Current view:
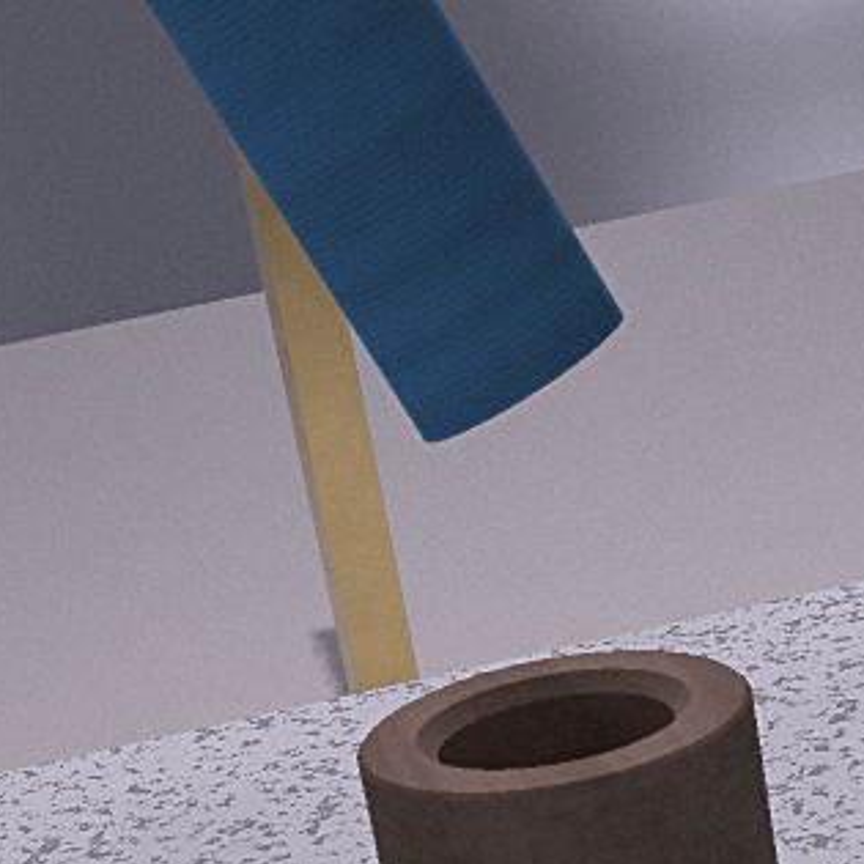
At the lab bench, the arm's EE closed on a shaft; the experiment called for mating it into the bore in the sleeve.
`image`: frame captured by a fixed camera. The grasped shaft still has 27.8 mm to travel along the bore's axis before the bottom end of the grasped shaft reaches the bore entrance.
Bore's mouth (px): x=552, y=717
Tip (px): x=523, y=377
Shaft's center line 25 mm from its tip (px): x=329, y=62
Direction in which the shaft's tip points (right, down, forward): [0.52, 0.79, 0.34]
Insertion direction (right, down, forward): [0.16, 0.90, 0.41]
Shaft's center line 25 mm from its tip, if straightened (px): x=458, y=12
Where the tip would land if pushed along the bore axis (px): x=588, y=743

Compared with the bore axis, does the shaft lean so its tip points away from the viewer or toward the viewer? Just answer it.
Toward

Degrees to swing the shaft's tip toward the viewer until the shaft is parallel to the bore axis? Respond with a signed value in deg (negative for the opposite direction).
-3

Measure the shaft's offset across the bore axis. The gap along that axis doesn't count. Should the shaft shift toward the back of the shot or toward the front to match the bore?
Toward the back

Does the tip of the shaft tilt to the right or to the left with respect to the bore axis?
Right
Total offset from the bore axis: 8 mm
